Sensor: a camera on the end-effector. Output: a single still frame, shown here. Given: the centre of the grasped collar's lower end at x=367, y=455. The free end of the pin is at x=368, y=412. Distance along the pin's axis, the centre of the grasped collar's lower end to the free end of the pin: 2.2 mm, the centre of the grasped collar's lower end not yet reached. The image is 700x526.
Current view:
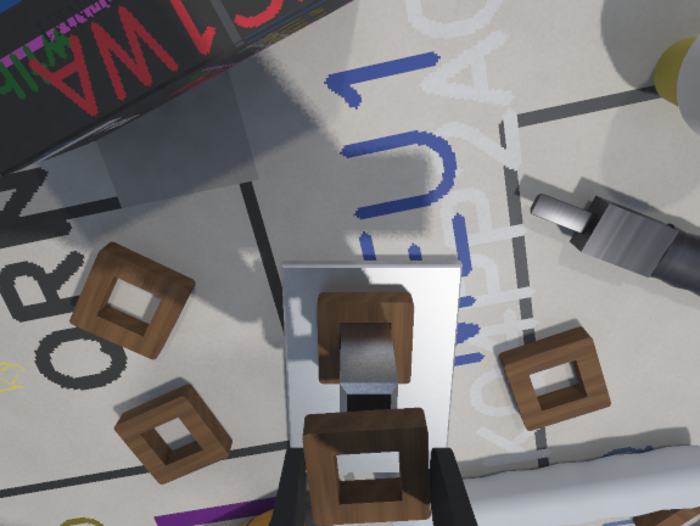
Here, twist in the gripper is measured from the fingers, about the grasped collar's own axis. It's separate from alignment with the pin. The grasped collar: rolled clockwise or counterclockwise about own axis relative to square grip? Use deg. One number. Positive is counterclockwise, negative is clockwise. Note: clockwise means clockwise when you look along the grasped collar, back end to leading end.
4
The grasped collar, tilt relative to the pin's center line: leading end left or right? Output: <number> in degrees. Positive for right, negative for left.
0
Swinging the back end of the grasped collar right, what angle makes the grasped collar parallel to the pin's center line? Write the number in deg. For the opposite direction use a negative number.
0
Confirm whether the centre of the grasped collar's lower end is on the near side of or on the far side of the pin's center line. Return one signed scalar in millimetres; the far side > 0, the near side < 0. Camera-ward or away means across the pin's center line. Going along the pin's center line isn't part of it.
8.6
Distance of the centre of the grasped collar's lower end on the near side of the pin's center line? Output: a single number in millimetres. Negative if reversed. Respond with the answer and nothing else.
-8.6
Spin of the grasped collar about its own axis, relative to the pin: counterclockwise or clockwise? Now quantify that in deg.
4° counterclockwise
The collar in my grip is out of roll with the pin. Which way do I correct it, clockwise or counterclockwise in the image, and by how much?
Clockwise, by 4°.
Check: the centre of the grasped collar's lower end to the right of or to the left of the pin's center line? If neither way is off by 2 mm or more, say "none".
none
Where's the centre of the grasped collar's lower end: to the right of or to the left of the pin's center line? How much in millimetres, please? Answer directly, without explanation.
0.7 mm left
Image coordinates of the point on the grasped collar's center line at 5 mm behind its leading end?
x=368, y=477
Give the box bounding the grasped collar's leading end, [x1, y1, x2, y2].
[304, 405, 426, 501]
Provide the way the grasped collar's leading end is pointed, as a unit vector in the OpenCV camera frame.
[0.00, -0.32, 0.95]
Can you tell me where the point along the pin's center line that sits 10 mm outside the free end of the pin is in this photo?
x=371, y=453
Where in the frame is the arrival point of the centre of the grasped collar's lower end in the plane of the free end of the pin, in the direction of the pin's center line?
x=367, y=446
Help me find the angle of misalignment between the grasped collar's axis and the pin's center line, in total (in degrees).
1
